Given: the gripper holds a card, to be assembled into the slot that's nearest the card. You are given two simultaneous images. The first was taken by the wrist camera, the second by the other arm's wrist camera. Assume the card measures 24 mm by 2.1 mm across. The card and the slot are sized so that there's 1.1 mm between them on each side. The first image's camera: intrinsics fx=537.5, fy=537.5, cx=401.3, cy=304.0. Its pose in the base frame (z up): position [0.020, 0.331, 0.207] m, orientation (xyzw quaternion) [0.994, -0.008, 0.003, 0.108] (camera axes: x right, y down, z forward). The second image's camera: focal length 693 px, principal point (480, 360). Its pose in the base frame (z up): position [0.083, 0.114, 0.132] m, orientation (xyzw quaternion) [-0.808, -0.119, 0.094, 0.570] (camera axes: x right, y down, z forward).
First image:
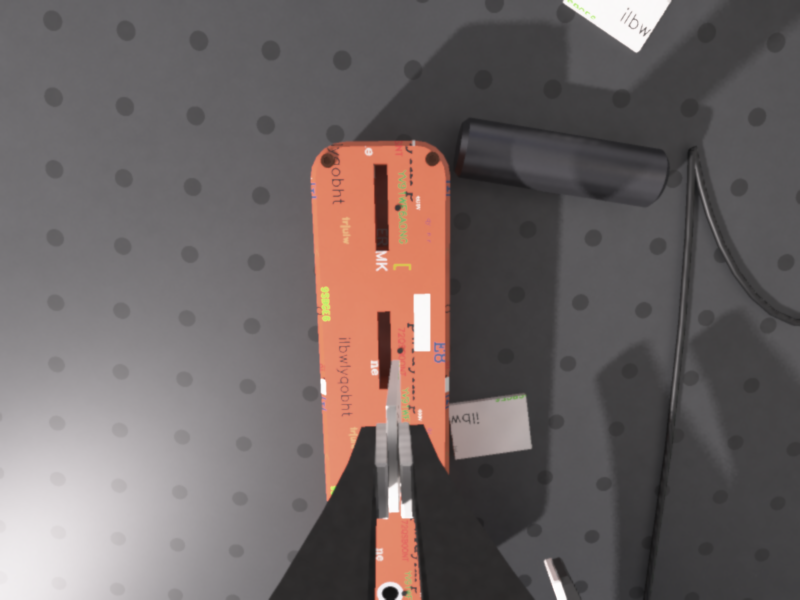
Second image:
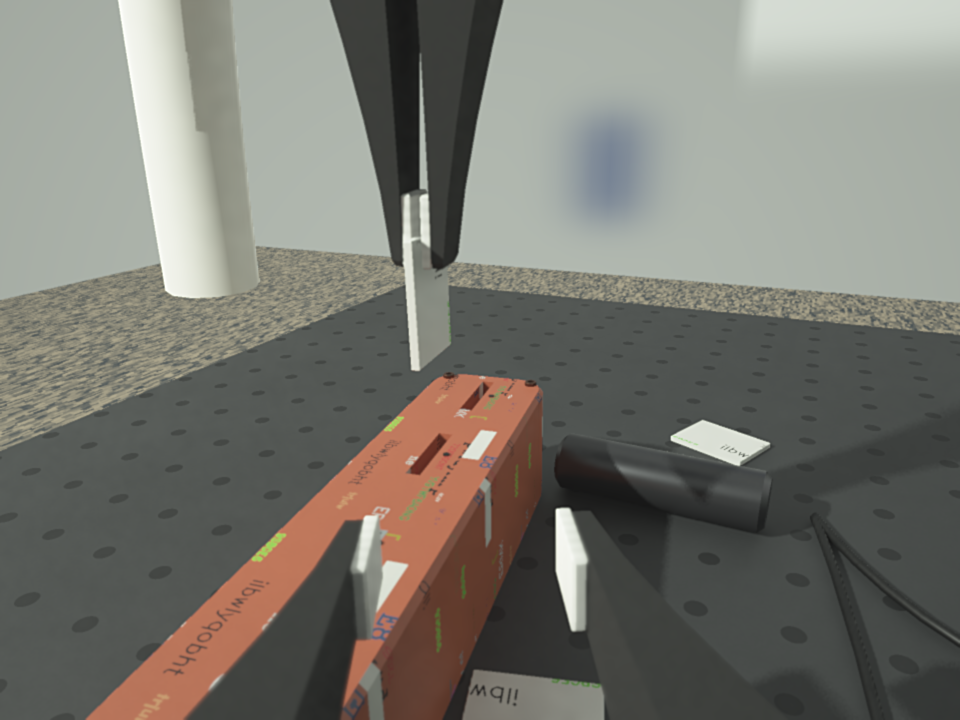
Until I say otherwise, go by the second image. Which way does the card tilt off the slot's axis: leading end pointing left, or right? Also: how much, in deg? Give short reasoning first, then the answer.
Leading end at (432, 356)
20 mm back along its center line: (428, 282)
If it were straight, that would be at (429, 282)
The difference has a component of 1.3 px left
At about 3.93 px/mm, that's 1.3 / 3.93 = 0.3 mm
Its rear end leans asin(0.3 / 20) = 1° that way, so its leading end points right
=> right, 1°

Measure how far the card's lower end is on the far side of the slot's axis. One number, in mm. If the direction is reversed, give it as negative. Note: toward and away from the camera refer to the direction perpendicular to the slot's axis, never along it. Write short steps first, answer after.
The second image: leading end at (432, 356), slot at (430, 452)
The first image: leading end at (397, 403), slot at (384, 350)
Let g be the gap along the axis, d the offset away from the second image's camera, and s the offset to the right in the second image
s ≈ 1.8 mm
In the second image it looks 25.1 mm out along the axis: 0.89 g + 0.45 d = 25.1
In the first image it looks 13.6 mm out along the axis: 0.3 g - 0.85 d - 0.44 s = 13.6
Solving: g = 31.2 mm, d = -5.9 mm
=> -5.9

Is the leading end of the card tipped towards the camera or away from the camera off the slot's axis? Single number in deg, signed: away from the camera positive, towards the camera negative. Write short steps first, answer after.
If it were straight, the card would be seen about 71° from end-on
It's seen about 73° from end-on
Its rear end leans 73 - 71 = 2° away from the camera, so its leading end points towards the camera
=> -2
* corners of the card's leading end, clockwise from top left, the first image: (391, 360), (399, 359), (402, 445), (394, 445)
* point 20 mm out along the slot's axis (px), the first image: (383, 371)
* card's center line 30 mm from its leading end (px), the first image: (393, 455)
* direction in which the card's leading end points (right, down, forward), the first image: [0.02, -0.19, 0.98]
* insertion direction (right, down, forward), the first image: [-0.01, -0.21, 0.98]
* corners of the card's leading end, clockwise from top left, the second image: (411, 370), (444, 344), (451, 344), (419, 371)
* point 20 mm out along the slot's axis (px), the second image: (427, 388)
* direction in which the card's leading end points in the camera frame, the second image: [0.04, 0.95, 0.30]
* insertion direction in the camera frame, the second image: [0.02, 0.94, 0.33]
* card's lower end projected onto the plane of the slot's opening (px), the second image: (436, 462)
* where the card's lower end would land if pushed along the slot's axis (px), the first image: (397, 365)

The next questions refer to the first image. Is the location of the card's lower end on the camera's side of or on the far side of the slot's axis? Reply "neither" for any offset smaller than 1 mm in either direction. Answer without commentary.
far side

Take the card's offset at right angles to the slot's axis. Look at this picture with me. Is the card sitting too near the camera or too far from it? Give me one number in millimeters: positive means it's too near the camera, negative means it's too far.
-4.7 mm
